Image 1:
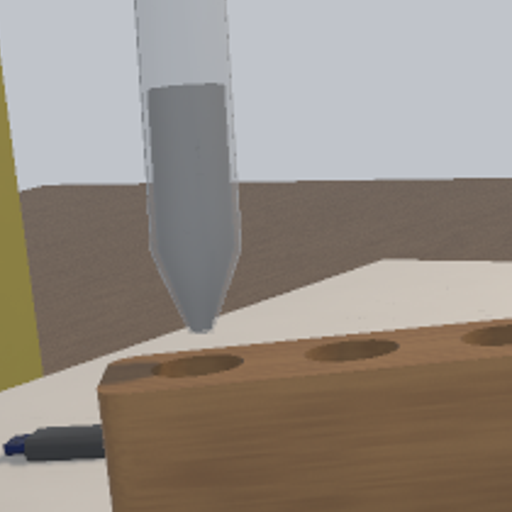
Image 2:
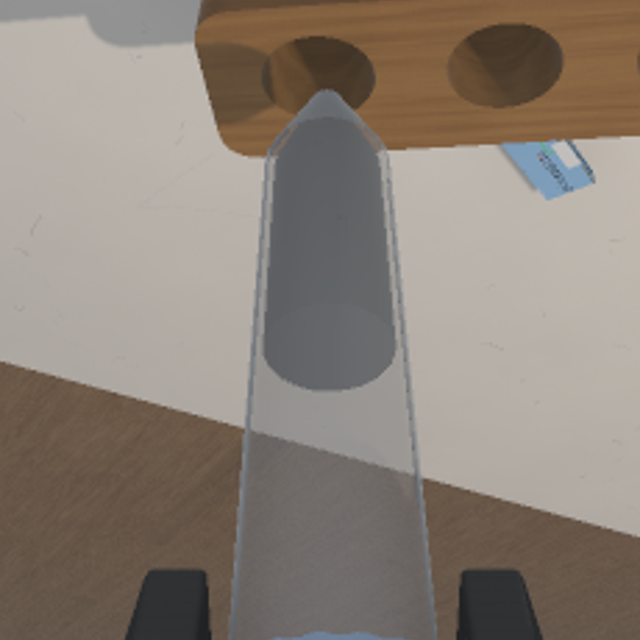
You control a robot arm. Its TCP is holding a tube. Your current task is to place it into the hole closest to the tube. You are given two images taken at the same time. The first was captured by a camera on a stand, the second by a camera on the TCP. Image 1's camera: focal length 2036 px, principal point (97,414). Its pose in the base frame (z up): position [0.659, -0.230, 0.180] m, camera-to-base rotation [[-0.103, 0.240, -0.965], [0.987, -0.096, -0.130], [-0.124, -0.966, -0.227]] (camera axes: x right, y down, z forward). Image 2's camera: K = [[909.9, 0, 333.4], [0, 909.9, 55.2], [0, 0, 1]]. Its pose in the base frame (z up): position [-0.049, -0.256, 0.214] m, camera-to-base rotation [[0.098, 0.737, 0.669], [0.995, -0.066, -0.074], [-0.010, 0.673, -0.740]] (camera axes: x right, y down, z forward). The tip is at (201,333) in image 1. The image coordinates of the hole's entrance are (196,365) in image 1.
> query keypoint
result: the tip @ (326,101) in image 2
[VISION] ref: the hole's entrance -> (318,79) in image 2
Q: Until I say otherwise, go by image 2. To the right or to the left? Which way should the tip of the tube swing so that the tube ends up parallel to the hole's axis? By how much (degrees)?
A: 1° right
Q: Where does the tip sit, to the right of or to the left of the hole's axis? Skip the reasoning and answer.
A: right
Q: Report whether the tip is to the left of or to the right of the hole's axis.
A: right
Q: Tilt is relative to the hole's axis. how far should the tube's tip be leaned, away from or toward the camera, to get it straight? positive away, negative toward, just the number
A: -9°
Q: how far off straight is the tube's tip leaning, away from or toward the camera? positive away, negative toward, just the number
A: +9°
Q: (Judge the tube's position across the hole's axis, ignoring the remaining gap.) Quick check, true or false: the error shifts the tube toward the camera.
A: True
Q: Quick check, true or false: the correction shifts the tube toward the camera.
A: False
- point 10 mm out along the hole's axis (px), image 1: (192,331)
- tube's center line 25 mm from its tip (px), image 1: (195,244)
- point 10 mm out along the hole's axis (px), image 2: (317,109)
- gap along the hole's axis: 8.9 mm
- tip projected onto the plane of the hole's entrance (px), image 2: (327,74)
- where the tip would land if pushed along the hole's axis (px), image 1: (205,363)
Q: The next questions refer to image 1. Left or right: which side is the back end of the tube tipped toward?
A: Right
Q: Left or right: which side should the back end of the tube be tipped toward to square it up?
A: Left
